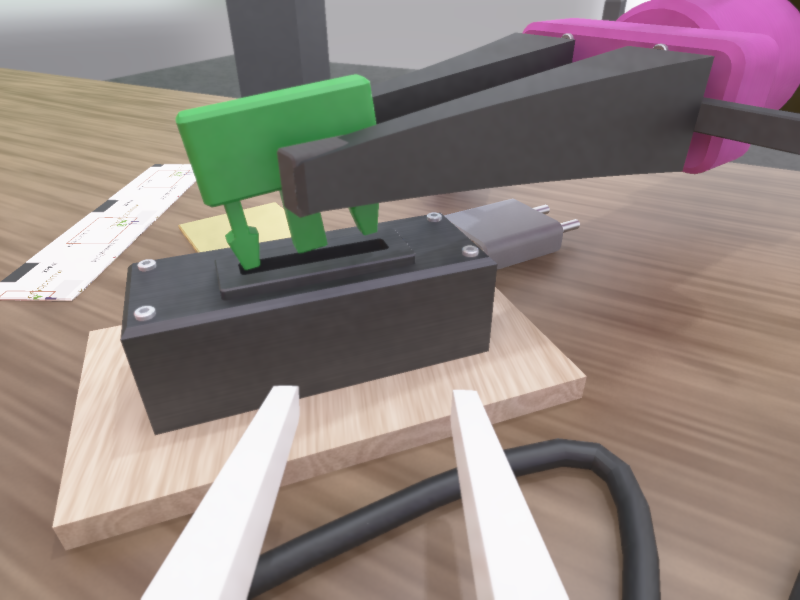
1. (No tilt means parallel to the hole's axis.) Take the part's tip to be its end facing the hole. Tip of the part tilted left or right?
Right

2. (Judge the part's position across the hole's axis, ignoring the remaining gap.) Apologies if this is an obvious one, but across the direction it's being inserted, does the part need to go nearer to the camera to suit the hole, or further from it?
further

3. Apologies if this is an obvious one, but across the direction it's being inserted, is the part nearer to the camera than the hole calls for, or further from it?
nearer

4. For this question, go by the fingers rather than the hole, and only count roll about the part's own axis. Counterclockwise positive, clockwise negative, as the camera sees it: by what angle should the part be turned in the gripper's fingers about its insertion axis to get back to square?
15°

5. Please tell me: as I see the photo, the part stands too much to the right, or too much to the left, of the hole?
Too much to the left

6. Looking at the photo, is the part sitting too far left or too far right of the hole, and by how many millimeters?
Too far left, 1 mm

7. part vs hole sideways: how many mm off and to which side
1 mm, left
